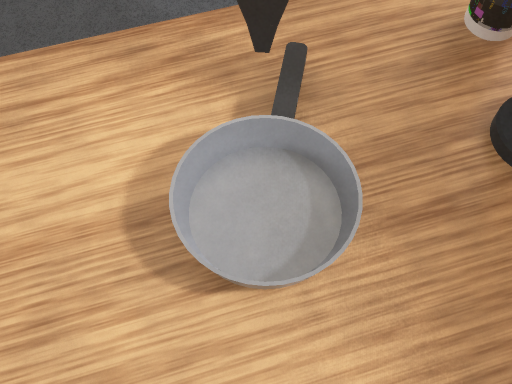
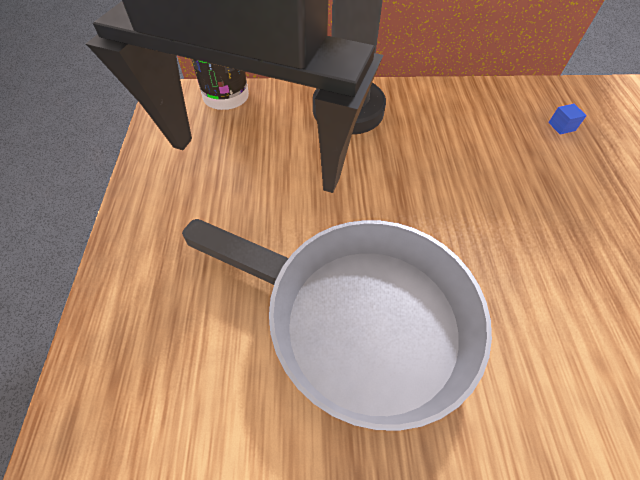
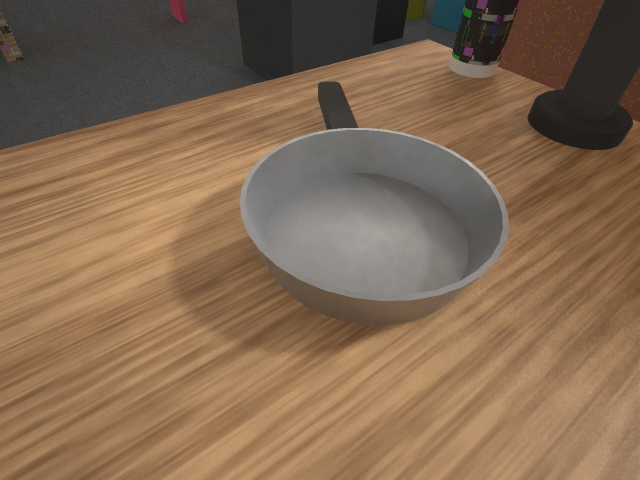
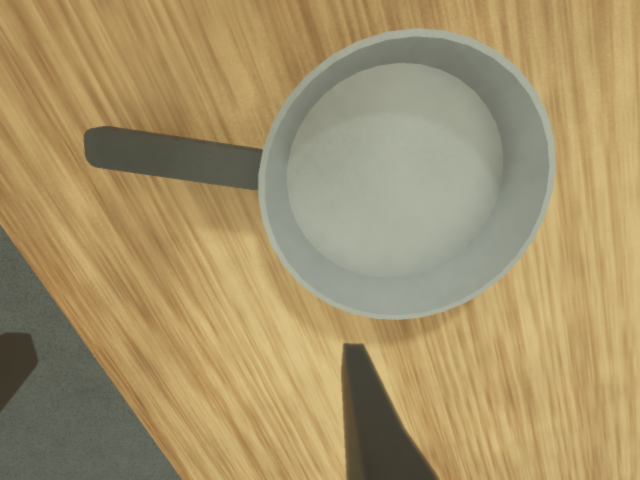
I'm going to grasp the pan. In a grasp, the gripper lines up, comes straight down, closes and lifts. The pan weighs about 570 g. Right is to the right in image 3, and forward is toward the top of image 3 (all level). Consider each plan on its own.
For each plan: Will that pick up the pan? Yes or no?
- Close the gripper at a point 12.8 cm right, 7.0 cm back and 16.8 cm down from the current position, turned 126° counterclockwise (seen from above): No
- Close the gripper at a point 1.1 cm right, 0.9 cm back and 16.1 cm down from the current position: No
